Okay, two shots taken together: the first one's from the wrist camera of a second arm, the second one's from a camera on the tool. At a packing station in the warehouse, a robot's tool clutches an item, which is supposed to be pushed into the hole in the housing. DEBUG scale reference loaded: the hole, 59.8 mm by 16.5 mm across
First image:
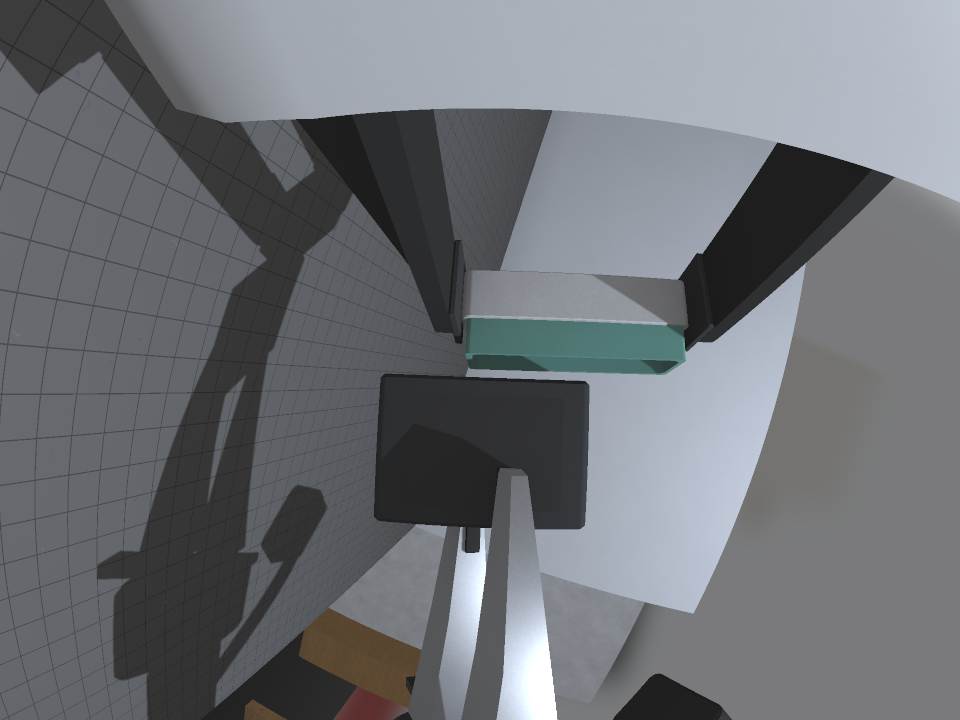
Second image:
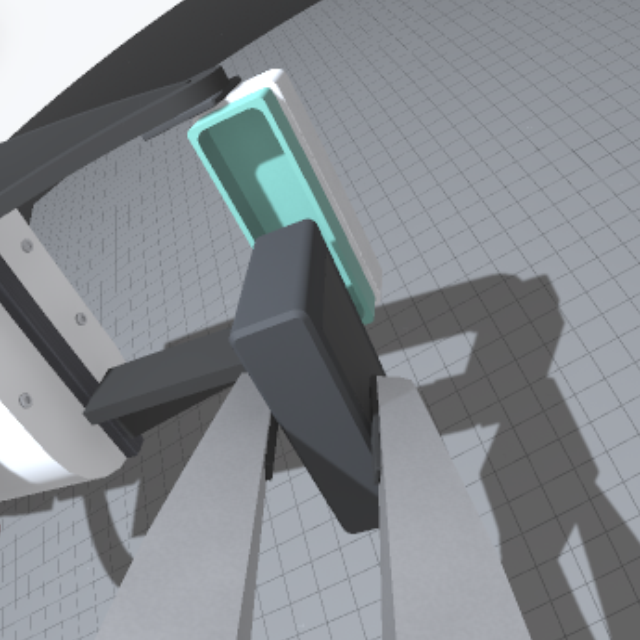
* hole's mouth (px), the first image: (575, 364)
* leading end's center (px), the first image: (485, 380)
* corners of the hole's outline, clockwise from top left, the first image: (470, 354), (681, 361), (662, 373), (473, 368)
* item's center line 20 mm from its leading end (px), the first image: (482, 450)
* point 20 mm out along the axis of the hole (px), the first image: (574, 433)
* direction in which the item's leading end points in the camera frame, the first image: [0.04, -0.98, 0.17]
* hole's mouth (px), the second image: (286, 230)
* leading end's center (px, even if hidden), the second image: (332, 327)
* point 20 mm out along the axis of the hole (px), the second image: (272, 272)
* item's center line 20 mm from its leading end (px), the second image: (330, 376)
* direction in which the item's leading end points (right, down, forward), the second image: [0.02, -0.68, 0.74]
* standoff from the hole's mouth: 5.3 mm
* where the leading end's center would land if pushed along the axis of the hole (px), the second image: (334, 315)
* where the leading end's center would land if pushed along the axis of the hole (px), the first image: (485, 362)
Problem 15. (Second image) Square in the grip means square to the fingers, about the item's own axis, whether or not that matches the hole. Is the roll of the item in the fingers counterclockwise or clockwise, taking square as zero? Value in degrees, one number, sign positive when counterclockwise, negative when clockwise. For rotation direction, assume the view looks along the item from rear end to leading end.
24.5
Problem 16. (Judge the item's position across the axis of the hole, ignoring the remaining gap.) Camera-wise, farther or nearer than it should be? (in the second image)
Farther
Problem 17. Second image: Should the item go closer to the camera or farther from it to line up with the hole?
Closer
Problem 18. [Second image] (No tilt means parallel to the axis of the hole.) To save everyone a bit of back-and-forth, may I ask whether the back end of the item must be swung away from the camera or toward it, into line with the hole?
Away
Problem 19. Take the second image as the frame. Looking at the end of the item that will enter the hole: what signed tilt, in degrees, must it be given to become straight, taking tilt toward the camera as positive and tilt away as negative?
2.6°
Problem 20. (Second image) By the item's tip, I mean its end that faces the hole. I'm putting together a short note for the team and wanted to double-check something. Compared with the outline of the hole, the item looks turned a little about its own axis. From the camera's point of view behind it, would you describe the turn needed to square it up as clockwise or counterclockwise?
Counterclockwise
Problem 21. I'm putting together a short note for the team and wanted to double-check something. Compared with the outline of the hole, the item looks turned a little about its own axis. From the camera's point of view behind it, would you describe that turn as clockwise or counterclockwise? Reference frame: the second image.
Clockwise
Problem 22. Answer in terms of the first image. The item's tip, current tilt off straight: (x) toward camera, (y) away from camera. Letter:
x
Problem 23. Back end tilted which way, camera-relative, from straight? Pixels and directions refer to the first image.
Away from the camera.
